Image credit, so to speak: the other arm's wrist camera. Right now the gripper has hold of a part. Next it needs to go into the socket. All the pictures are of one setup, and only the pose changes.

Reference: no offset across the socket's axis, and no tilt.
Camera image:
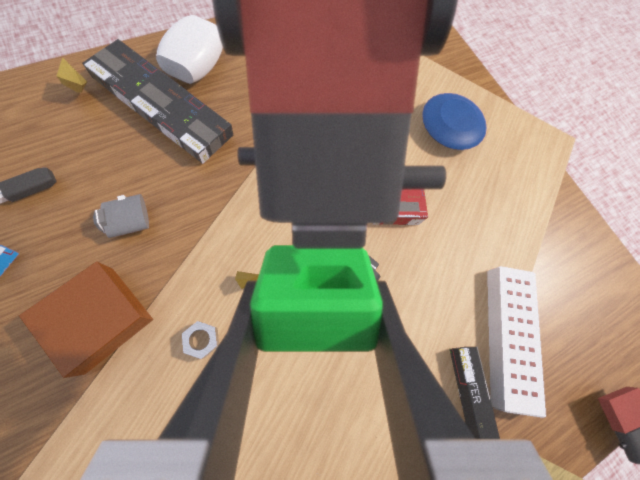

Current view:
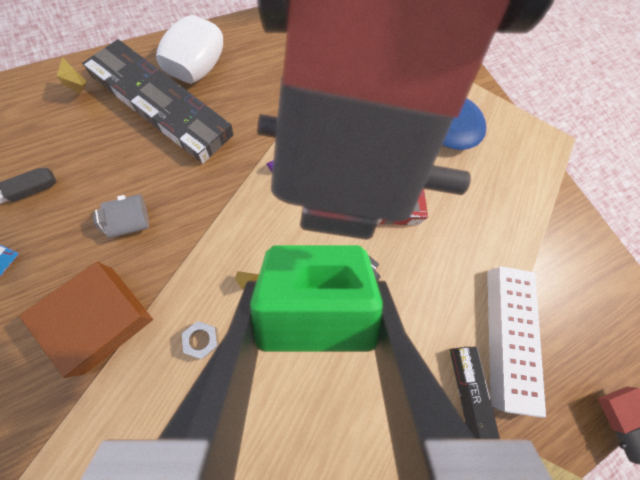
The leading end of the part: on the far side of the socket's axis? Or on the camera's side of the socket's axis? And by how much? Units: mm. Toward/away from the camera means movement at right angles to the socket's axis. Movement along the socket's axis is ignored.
0 mm

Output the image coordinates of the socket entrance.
(327, 276)

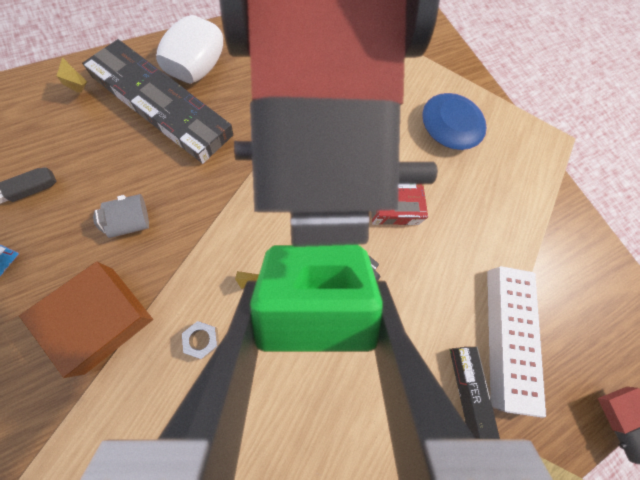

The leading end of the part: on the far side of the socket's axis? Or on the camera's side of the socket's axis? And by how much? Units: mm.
6 mm to the camera's side

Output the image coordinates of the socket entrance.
(327, 276)

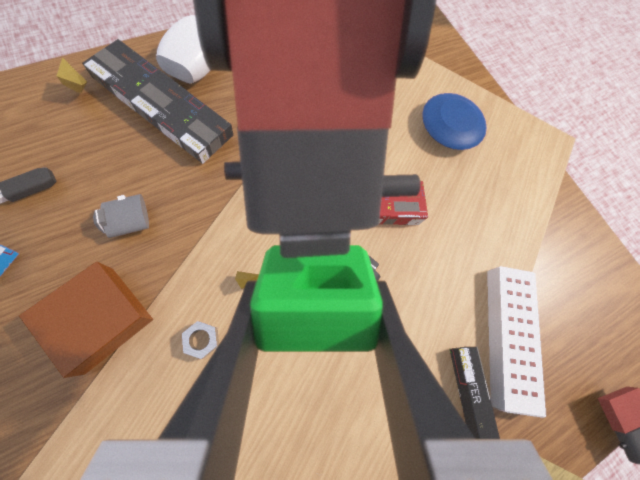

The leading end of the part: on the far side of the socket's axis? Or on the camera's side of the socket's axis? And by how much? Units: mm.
2 mm to the far side

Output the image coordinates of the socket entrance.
(327, 276)

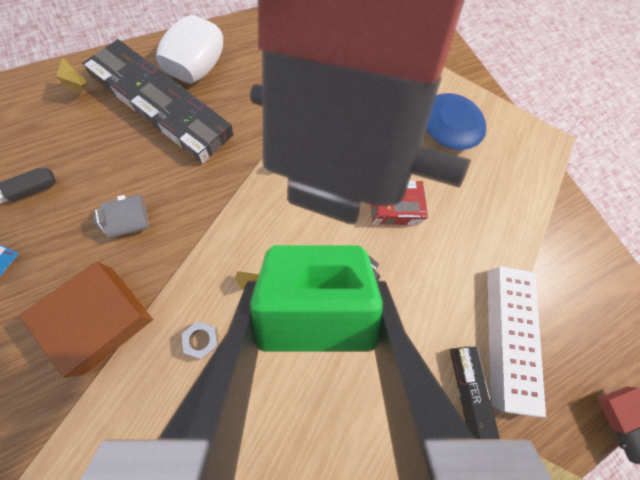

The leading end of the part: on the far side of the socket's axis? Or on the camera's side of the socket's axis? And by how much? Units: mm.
0 mm

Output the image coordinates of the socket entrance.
(327, 276)

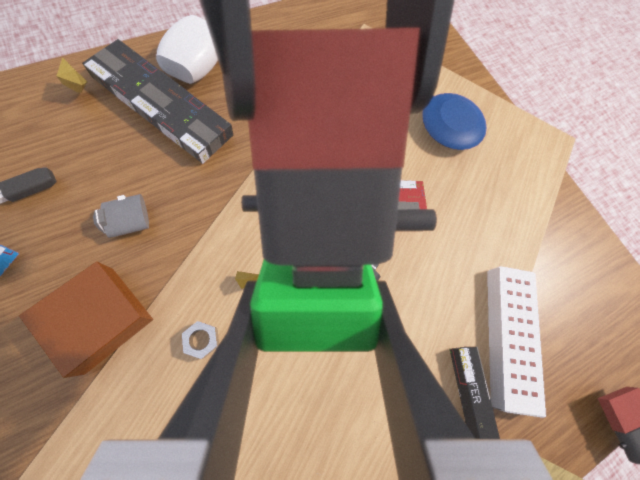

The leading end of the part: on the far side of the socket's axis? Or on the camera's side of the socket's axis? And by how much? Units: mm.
0 mm

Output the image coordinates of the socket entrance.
(327, 276)

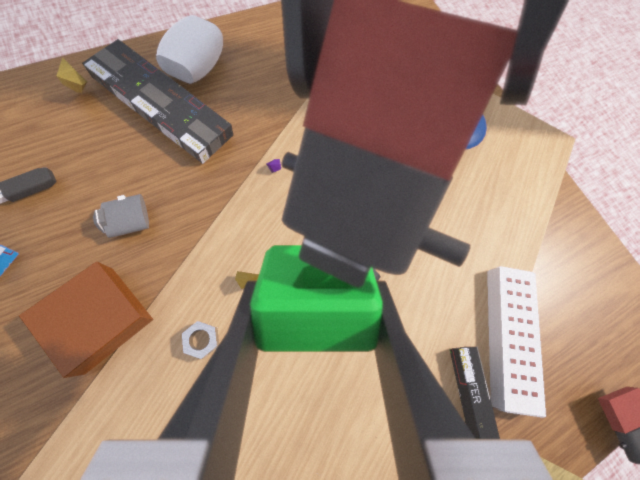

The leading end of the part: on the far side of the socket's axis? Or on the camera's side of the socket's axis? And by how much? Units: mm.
2 mm to the camera's side

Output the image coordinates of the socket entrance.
(327, 276)

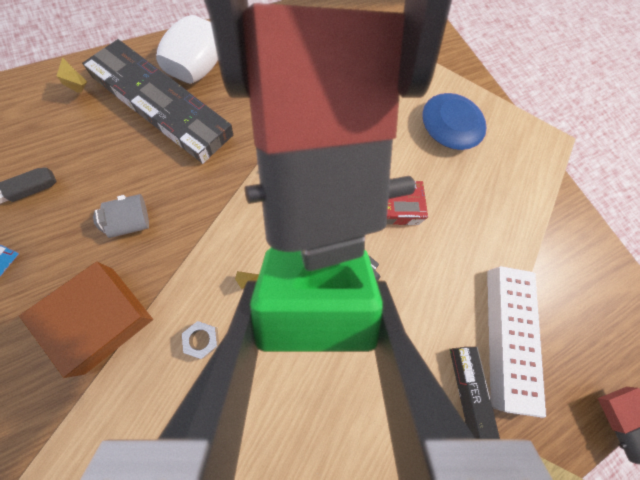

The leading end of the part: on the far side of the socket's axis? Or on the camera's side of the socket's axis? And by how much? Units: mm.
4 mm to the far side

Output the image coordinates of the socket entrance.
(327, 276)
